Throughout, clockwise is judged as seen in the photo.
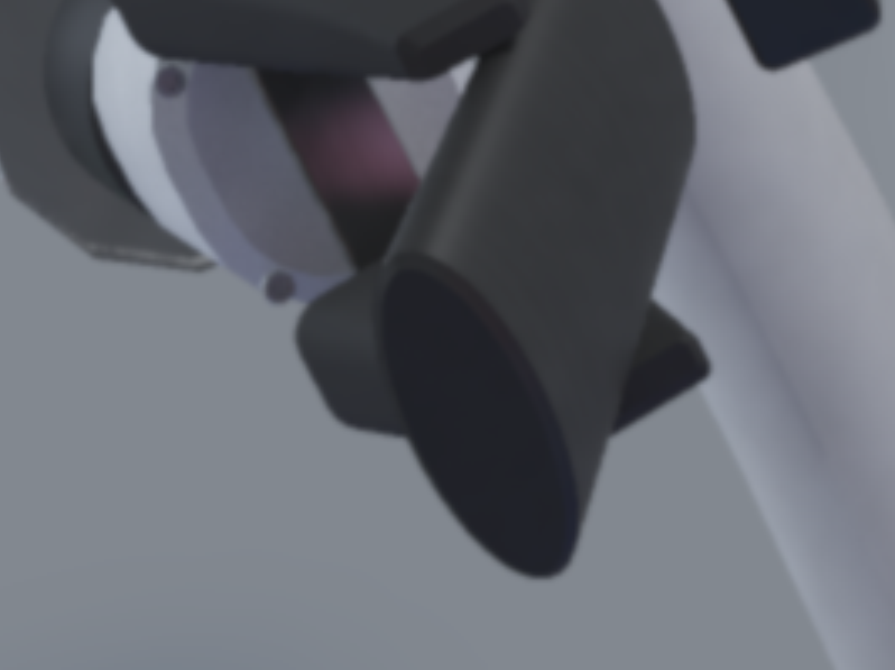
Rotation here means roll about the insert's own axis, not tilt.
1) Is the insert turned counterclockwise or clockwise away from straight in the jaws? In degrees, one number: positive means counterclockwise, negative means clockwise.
-6.6
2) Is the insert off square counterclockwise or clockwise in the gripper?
clockwise
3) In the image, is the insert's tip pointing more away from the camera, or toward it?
toward
